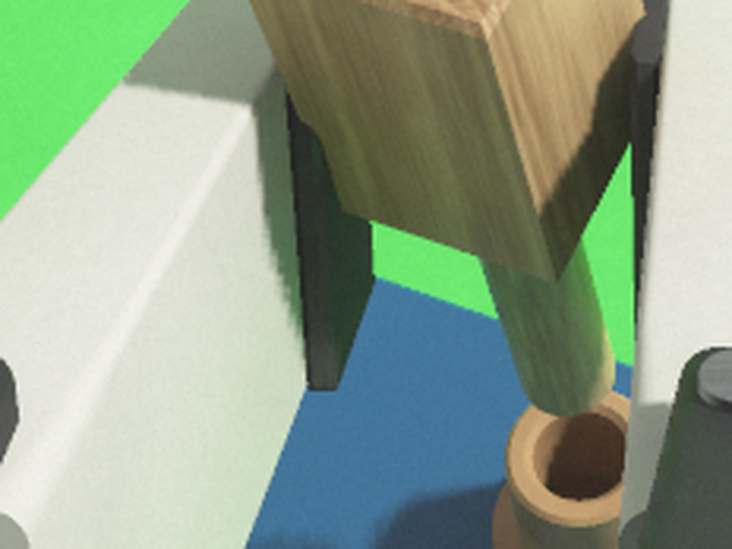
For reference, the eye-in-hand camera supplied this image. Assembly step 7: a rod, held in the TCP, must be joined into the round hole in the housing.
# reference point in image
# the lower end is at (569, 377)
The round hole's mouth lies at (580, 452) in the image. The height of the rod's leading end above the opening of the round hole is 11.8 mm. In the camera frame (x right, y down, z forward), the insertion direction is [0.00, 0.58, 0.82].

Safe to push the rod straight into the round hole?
No. Tilt the rod's rear end 4° right, pivoting on its lower end. Then slide it straight in.
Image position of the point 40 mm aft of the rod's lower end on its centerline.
(468, 40)
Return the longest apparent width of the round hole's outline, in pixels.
98 px
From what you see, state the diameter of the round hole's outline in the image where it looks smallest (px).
89 px
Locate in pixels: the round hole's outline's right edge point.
(628, 444)
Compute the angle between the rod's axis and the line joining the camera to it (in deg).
28°
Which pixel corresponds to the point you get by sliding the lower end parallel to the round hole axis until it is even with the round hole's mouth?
(579, 452)
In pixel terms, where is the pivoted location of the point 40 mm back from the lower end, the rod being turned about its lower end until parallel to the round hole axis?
(522, 36)
